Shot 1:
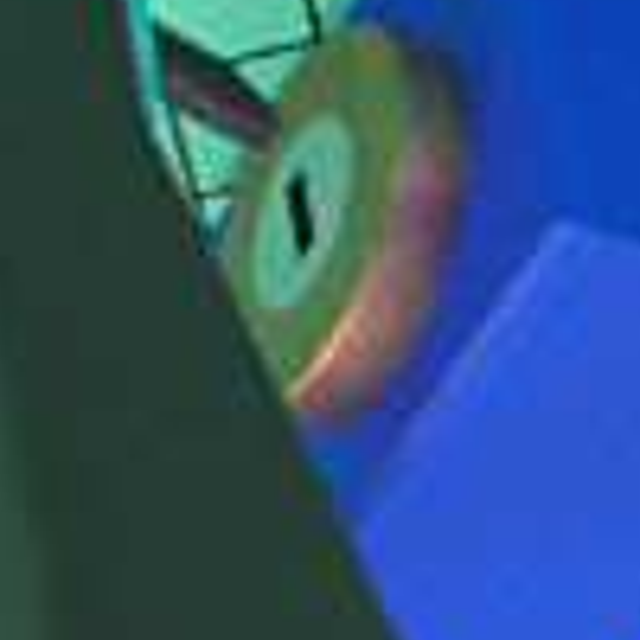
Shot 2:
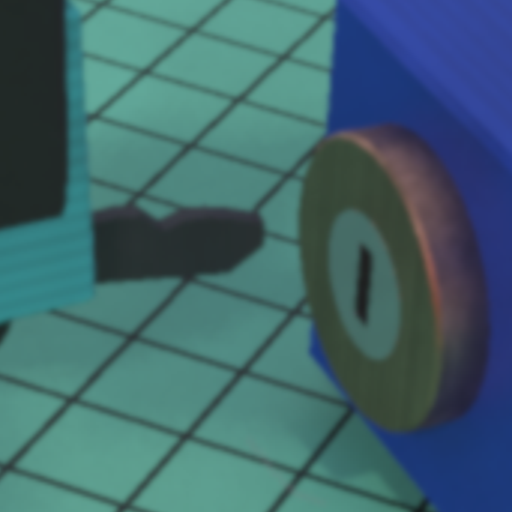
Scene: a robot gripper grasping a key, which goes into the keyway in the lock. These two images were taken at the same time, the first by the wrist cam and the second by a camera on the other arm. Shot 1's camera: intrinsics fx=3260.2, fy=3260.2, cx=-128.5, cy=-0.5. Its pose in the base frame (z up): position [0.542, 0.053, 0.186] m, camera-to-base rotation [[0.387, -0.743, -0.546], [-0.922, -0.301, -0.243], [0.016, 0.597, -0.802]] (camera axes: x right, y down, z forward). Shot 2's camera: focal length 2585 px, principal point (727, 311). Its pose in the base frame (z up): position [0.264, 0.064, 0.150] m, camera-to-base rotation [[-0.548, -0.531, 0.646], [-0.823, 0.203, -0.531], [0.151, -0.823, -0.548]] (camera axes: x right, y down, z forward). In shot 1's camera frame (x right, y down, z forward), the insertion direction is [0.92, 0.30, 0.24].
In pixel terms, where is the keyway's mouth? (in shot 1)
(301, 213)

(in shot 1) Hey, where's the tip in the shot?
(268, 131)

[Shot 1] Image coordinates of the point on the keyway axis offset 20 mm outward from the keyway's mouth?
(21, 123)

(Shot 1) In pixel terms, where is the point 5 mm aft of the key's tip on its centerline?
(206, 95)

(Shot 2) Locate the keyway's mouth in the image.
(364, 284)

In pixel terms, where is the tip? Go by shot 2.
(261, 229)

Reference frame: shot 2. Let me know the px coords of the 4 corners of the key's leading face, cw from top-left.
(259, 212), (265, 224), (264, 245), (258, 234)

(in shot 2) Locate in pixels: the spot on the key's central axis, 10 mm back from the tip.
(145, 237)

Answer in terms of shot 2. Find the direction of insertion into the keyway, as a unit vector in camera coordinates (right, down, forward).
[0.82, -0.20, 0.53]

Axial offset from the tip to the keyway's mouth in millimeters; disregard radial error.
6.4 mm

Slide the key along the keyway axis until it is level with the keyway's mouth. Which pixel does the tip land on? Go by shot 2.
(328, 215)

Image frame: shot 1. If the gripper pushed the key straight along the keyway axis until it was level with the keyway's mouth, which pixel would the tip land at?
(358, 160)

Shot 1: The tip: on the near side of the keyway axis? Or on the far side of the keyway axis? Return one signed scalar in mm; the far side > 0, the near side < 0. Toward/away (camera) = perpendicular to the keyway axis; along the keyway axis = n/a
-6.4

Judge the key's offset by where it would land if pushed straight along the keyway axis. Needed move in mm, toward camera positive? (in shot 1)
-6.4 mm

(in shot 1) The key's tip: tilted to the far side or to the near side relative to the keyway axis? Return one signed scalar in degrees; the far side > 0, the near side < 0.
7

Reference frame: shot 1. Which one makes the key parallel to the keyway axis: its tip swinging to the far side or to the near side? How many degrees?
Near side, 7°

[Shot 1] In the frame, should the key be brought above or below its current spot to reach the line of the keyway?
Below

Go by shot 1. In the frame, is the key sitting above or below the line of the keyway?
Above

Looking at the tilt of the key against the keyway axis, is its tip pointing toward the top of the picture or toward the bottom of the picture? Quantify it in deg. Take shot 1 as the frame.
Down, 11°

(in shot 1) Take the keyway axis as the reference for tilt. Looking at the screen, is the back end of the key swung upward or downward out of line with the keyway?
upward

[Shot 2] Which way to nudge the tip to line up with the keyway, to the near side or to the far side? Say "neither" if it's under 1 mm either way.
Near side

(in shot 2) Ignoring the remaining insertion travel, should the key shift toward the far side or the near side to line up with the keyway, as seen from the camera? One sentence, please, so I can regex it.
It should shift toward the near side.
